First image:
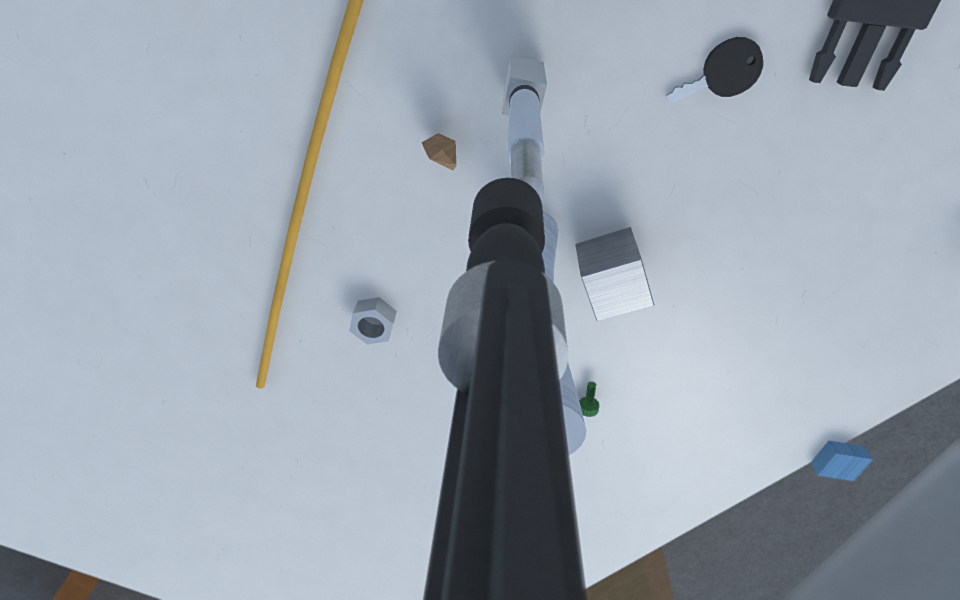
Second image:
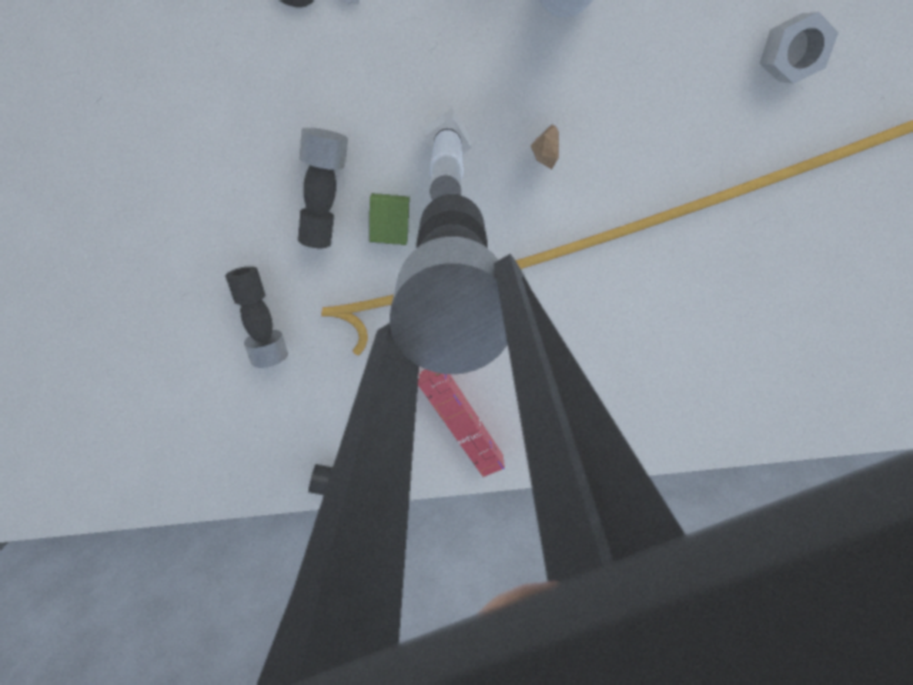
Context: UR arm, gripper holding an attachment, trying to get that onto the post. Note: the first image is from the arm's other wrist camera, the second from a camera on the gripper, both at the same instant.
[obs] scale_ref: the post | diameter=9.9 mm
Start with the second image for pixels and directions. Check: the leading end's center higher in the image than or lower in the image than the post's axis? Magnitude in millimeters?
lower, 6 mm

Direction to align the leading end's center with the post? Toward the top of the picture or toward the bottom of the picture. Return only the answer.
up

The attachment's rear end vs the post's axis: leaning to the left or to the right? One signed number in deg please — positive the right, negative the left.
0

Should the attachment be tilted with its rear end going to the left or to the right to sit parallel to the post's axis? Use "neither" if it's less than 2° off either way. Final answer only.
neither

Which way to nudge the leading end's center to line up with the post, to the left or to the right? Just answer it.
left

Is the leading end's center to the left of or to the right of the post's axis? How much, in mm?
right, 2 mm

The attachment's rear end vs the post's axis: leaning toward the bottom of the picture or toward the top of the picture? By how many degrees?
0°

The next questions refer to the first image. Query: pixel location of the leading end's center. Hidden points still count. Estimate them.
(507, 209)

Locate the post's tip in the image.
(527, 192)

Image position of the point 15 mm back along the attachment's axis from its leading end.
(506, 237)

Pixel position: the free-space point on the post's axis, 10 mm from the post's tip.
(527, 207)

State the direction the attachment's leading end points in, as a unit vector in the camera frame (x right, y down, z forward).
[0.06, -0.58, 0.81]

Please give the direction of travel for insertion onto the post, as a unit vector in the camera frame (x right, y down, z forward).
[0.06, -0.58, 0.81]

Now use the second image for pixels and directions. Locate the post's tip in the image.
(445, 191)

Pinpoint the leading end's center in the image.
(452, 226)

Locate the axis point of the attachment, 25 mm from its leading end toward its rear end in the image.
(452, 257)

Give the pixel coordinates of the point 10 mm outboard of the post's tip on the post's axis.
(445, 199)

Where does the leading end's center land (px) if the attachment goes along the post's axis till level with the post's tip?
(452, 210)

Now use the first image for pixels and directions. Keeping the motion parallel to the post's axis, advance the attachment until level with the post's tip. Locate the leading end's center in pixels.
(508, 183)

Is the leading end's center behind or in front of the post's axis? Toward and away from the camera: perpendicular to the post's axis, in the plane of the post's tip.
in front
